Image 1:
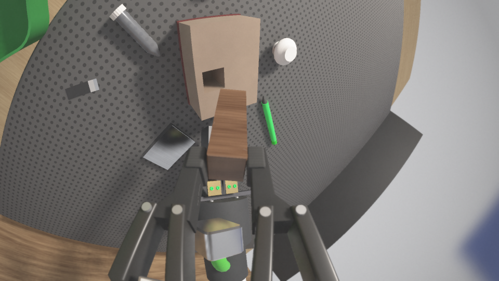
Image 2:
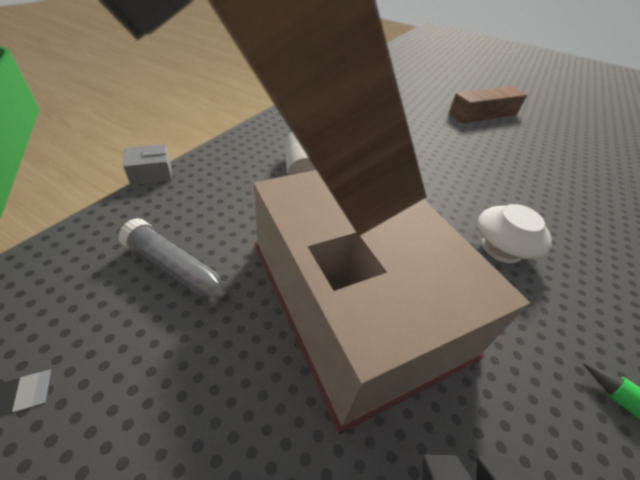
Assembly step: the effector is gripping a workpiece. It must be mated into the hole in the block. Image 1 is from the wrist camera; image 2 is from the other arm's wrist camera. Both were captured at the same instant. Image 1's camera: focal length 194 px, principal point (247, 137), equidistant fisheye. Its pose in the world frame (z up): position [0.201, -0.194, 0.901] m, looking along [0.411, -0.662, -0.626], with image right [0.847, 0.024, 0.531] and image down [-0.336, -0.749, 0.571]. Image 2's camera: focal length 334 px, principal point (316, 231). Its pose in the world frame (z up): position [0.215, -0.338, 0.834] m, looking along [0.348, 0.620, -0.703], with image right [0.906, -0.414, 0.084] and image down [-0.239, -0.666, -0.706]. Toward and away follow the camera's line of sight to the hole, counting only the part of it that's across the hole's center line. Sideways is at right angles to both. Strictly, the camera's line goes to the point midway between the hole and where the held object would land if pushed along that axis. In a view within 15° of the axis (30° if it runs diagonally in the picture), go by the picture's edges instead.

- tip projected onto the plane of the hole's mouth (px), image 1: (215, 85)

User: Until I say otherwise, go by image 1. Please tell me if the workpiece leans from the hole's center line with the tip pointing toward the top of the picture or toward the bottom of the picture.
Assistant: up
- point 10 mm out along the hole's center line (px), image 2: (350, 240)
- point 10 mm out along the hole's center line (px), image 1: (218, 84)
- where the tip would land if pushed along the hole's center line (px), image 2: (356, 268)
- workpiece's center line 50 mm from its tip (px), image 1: (228, 139)
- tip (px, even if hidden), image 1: (232, 100)
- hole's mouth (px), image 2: (346, 259)
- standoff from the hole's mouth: 35 mm
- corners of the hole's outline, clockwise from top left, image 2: (307, 246), (357, 231), (387, 272), (333, 291)
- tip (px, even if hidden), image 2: (376, 193)

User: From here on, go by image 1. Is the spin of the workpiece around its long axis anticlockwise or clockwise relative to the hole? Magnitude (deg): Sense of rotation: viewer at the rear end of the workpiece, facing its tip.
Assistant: clockwise, 6°

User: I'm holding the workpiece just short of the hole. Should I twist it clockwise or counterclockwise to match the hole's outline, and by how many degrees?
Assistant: Counterclockwise, 6 degrees.
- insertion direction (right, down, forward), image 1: [-0.53, -0.57, 0.63]
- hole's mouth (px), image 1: (214, 80)

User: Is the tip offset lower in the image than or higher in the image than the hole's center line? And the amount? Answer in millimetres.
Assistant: lower, 2 mm

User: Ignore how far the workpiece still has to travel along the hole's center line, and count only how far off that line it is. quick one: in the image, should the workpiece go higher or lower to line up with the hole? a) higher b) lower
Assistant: a

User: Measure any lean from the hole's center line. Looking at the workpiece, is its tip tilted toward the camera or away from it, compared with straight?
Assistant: away

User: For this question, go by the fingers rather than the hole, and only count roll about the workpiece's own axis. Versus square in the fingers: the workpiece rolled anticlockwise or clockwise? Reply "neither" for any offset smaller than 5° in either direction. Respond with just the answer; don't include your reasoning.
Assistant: clockwise

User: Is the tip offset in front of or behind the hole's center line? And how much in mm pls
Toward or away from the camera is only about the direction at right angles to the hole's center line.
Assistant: behind, 5 mm

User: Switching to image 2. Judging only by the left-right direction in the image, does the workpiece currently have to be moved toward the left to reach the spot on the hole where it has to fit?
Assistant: Yes

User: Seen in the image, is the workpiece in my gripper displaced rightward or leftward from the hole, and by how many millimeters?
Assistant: Rightward, 4 mm
